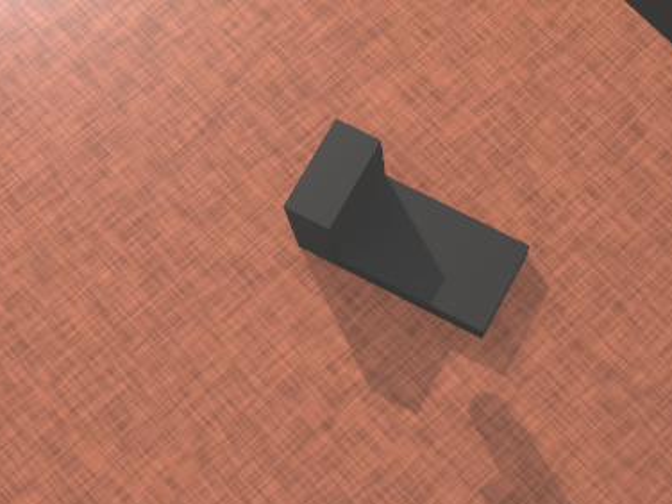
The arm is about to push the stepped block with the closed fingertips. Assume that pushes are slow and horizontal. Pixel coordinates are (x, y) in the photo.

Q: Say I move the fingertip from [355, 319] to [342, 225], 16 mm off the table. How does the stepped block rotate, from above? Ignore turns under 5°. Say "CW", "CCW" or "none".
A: CW
